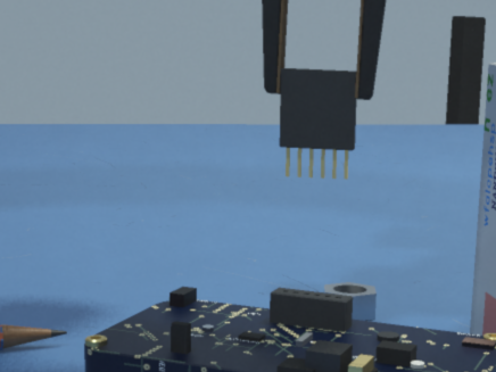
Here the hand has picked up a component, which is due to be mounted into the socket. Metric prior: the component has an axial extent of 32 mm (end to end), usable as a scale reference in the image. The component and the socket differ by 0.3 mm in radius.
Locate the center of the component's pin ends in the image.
(316, 177)
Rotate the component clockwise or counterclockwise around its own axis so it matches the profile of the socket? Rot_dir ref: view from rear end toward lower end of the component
Clockwise
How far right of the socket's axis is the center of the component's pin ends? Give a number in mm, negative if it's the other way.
0.3
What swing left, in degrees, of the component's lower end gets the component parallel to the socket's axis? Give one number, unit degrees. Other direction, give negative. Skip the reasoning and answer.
1
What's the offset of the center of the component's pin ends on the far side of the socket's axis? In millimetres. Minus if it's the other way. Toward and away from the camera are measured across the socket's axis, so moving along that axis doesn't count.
-5.8
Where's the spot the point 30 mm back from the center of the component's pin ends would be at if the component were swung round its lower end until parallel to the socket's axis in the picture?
(320, 75)
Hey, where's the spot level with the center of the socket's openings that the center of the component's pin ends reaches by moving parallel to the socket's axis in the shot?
(312, 298)
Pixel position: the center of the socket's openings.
(311, 294)
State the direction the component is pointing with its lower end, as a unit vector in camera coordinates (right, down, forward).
[-0.04, 0.98, 0.21]
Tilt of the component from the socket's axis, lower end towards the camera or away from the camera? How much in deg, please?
Towards, 2°
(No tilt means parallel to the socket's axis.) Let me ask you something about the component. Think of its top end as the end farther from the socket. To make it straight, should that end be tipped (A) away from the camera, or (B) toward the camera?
B
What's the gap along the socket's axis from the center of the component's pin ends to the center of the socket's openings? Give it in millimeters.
37.4 mm
